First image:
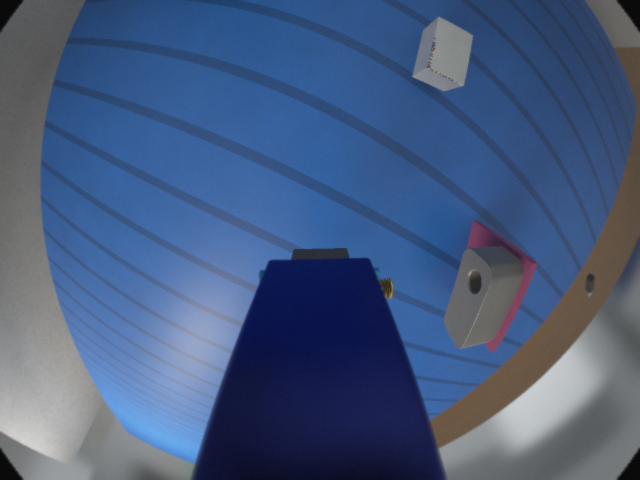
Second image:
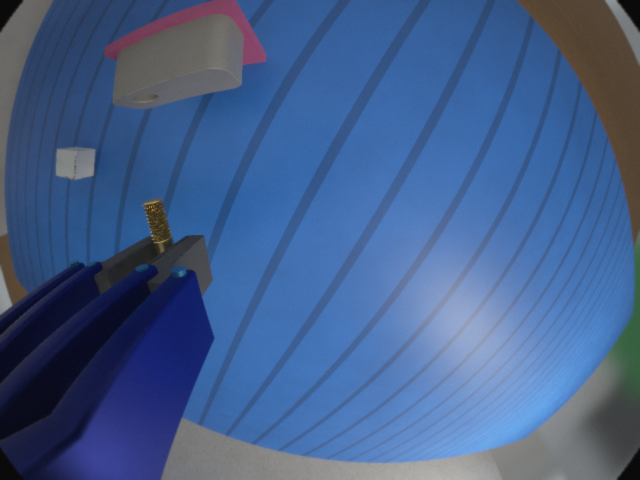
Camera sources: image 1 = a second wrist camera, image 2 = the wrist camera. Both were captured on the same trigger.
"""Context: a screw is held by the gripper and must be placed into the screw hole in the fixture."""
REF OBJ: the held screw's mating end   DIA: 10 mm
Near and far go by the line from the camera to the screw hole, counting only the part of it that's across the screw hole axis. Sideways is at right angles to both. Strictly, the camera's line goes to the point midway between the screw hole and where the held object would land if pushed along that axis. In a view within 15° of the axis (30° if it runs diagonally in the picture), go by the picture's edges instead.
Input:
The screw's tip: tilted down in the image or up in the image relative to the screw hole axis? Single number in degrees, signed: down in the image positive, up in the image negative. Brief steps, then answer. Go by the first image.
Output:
Tip at (391, 288)
10 mm back along its center line: (369, 289)
If it were straight, that would be at (369, 289)
The difference has a component of 0.2 px up in the image
At about 2.25 px/mm, that's 0.2 / 2.25 = 0.1 mm
Its tail end leans asin(0.1 / 10) = 1° that way, so its tip points down in the image
Final answer: 1

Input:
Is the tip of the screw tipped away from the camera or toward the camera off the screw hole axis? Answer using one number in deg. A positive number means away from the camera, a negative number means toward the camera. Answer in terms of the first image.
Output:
-5

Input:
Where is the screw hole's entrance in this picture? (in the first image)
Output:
(474, 281)

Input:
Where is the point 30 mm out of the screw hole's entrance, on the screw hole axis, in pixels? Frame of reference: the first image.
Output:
(422, 286)

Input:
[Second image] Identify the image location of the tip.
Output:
(152, 200)

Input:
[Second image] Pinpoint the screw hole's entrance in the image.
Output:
(145, 98)

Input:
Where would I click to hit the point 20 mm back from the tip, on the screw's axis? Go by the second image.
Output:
(163, 242)

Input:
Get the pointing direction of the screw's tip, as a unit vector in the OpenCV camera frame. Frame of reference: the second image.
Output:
[-0.06, -0.91, -0.41]

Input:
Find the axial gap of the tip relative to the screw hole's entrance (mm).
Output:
45.0 mm

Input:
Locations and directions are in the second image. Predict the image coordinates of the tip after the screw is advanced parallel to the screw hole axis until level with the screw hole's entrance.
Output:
(147, 99)

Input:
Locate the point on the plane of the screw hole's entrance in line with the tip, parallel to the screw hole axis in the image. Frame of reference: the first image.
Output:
(472, 281)

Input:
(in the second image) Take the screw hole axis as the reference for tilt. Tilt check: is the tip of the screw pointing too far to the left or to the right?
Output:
left
